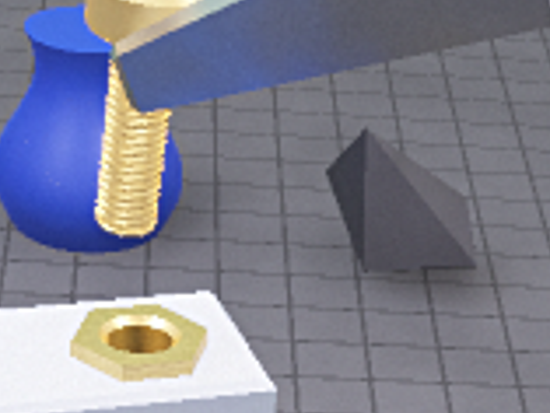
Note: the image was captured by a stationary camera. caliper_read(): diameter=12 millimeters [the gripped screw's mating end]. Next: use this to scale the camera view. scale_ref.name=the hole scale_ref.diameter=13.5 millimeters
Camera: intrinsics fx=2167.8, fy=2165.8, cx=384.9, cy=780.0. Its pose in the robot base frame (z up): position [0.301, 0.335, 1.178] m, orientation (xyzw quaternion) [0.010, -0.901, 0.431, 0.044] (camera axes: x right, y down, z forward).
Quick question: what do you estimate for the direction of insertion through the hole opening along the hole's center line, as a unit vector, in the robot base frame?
[0.00, 0.00, -1.00]
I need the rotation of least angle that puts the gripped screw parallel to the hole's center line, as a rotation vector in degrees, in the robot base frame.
[7, 5, 0]
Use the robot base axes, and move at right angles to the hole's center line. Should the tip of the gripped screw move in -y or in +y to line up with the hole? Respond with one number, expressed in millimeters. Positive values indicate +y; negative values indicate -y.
-1
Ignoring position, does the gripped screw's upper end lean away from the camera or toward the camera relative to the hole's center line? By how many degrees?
7° toward
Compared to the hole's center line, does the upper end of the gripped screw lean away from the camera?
no
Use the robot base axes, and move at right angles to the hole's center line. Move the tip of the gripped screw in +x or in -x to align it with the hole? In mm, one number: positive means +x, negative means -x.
-3
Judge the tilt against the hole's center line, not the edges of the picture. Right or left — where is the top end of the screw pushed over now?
It is pushed over to the right.
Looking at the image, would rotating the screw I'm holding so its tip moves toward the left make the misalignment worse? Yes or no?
Yes
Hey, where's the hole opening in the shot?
x=140, y=334
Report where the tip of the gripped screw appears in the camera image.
x=125, y=220
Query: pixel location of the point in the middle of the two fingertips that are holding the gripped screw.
x=113, y=51
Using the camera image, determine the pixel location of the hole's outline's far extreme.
x=140, y=318
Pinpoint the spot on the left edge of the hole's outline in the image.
x=106, y=332
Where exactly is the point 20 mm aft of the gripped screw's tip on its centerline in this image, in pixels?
x=136, y=128
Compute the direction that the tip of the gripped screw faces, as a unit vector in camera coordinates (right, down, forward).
[-0.18, 0.69, 0.70]
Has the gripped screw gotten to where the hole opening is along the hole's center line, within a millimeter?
no
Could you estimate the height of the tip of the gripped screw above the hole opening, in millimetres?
24
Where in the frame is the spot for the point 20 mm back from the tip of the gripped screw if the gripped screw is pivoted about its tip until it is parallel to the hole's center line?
x=126, y=121
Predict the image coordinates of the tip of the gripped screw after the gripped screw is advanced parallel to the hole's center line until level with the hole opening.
x=123, y=334
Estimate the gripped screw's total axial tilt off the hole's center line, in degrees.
9
